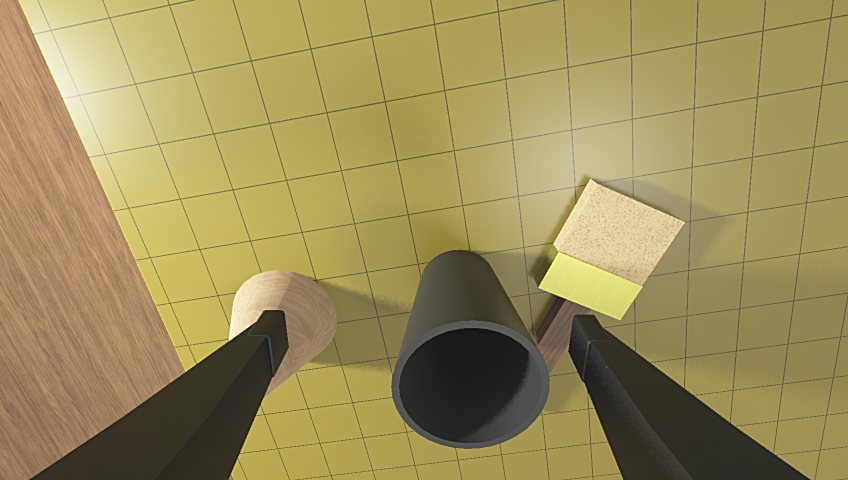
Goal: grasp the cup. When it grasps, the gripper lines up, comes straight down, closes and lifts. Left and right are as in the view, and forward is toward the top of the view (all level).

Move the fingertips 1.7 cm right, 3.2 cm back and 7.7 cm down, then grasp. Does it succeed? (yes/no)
yes

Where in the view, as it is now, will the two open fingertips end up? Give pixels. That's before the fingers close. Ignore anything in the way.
[370, 301] and [554, 304]

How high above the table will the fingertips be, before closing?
5.5 cm
